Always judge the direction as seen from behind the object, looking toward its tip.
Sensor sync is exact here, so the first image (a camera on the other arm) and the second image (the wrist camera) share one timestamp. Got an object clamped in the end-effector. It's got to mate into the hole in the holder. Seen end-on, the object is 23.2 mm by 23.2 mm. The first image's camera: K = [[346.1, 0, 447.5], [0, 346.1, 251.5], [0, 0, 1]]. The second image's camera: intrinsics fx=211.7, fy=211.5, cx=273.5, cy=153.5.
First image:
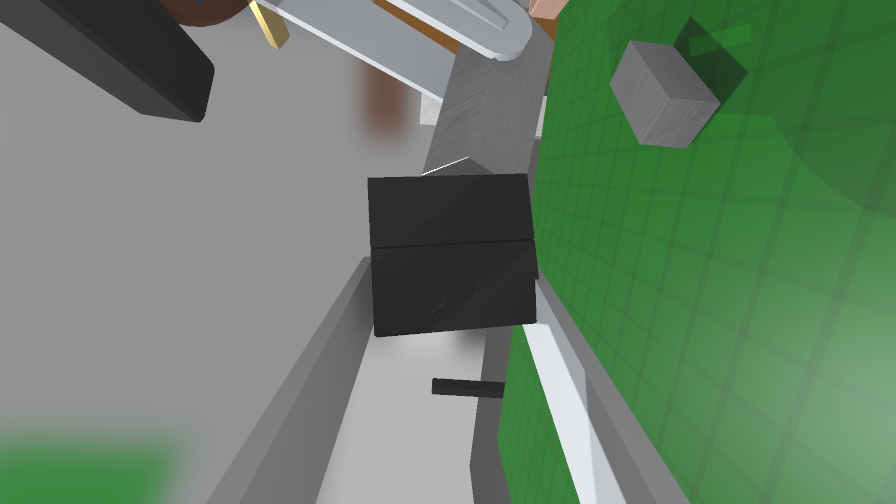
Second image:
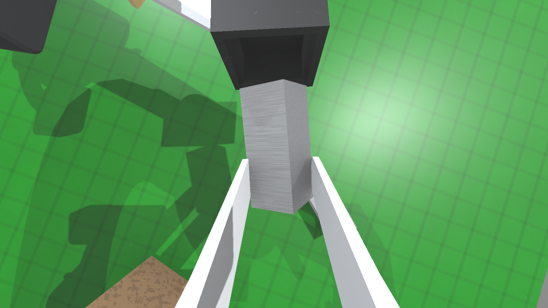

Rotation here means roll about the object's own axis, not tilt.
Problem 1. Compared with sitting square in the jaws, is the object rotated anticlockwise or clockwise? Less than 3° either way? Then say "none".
anticlockwise
